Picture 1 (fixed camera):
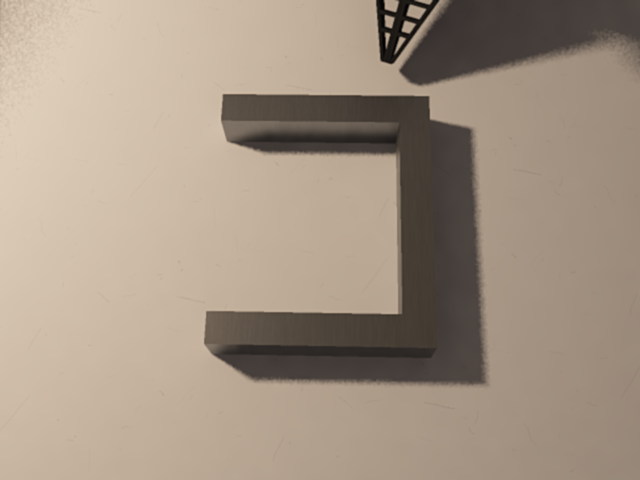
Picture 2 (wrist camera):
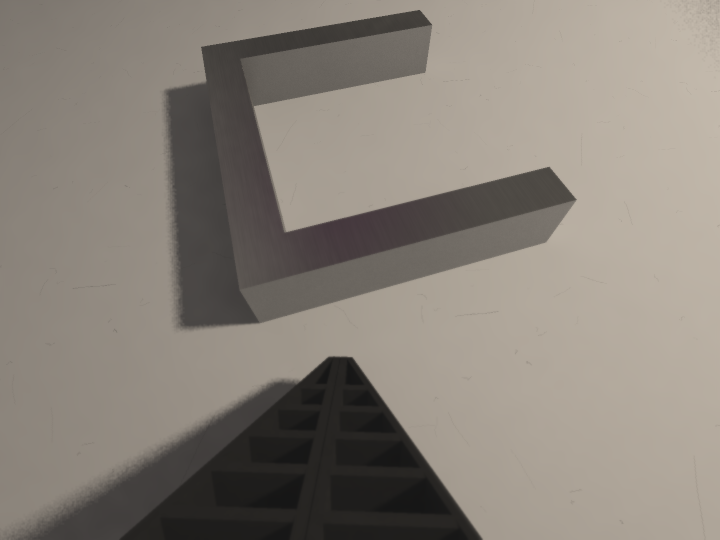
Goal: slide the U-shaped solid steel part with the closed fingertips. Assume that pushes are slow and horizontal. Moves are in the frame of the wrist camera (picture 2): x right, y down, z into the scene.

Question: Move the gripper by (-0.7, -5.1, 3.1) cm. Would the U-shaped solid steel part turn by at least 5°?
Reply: No.

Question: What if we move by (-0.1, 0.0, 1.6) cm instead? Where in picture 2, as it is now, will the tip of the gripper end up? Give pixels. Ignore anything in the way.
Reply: (340, 361)
